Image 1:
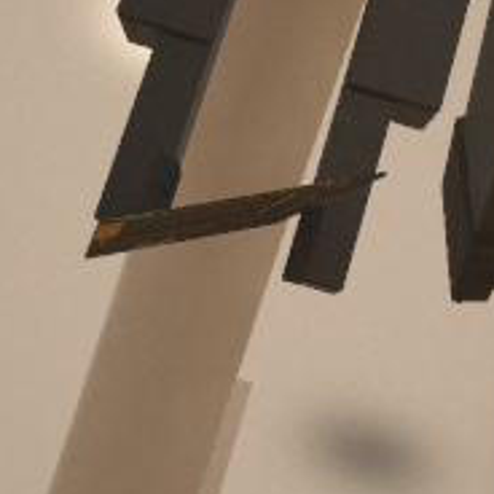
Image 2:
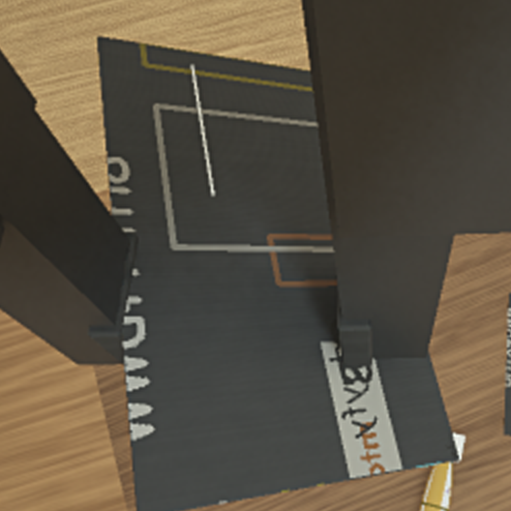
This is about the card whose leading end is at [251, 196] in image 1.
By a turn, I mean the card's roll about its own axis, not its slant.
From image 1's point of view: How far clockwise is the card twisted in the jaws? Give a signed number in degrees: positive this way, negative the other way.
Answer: -29

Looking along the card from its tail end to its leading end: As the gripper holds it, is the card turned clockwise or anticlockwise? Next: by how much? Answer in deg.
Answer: Clockwise, 29 degrees

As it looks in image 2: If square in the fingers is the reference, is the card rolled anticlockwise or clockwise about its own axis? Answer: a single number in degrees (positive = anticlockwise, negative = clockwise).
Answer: -29

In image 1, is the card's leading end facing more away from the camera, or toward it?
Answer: Toward

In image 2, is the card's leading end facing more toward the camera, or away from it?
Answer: Away
